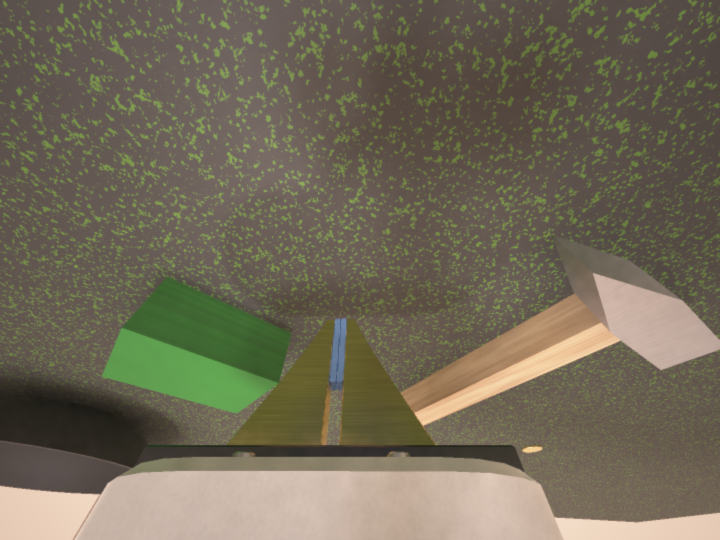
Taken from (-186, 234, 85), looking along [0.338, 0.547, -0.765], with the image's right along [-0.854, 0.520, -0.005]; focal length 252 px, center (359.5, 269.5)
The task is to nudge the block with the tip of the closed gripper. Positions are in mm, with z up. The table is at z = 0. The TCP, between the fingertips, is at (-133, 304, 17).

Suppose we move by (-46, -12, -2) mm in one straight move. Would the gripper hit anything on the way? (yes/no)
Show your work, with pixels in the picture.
Path of the gripper's tip: (341, 323) to (430, 258)
Height above the table: 17 mm to 15 mm
Nothing is in the way.
Answer: no
